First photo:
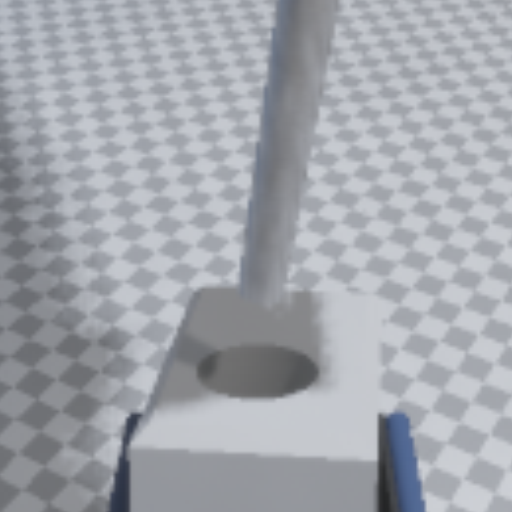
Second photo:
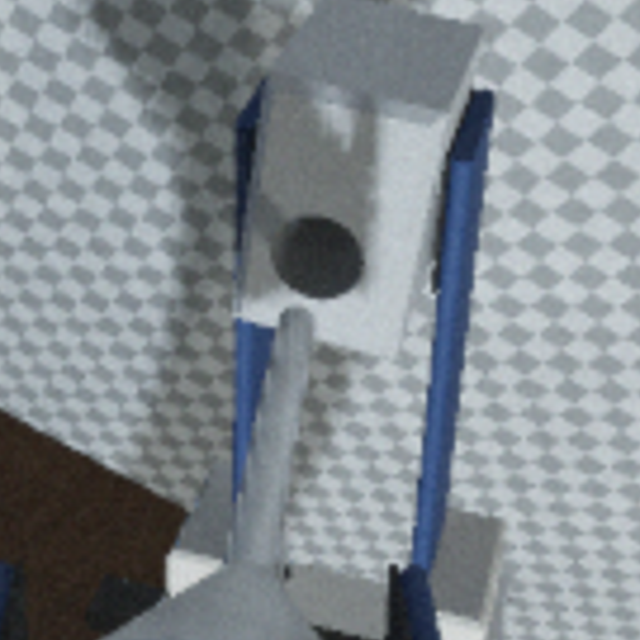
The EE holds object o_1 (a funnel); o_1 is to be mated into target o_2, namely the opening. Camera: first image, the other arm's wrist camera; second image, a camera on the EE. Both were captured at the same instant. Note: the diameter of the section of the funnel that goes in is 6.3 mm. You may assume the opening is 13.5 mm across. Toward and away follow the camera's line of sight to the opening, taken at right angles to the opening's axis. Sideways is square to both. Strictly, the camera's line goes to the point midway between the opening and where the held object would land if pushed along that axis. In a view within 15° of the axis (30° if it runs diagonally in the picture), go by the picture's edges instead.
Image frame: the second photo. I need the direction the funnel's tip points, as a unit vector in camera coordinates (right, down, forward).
[0.16, -0.61, 0.78]
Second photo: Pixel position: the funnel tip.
(297, 319)
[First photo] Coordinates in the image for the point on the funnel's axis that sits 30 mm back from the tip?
(304, 24)
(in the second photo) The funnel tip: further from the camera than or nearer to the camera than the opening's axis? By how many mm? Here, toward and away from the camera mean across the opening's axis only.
Further, 3 mm
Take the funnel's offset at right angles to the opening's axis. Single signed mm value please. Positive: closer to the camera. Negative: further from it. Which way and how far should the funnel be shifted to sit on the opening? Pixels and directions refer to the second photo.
3
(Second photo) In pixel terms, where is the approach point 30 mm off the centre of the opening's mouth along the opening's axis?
(256, 371)
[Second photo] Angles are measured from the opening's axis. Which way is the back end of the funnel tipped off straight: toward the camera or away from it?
The back end is tipped away from the camera.
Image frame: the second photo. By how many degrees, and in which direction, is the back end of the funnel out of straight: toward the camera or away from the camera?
6°, away from the camera
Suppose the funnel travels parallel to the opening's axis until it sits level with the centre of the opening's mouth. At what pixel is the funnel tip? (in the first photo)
(260, 386)
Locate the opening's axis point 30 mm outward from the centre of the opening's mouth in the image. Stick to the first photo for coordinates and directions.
(258, 107)
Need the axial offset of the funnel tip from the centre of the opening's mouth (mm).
11 mm
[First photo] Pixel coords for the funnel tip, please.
(260, 291)
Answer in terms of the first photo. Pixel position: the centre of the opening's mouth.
(257, 370)
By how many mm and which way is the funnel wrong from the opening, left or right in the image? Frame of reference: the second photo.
2 mm right
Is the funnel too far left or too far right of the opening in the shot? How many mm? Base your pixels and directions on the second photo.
Right, 2 mm
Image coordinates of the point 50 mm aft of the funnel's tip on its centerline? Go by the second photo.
(239, 620)
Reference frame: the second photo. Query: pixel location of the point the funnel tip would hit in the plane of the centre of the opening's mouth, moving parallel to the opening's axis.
(317, 280)
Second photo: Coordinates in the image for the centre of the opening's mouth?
(316, 258)
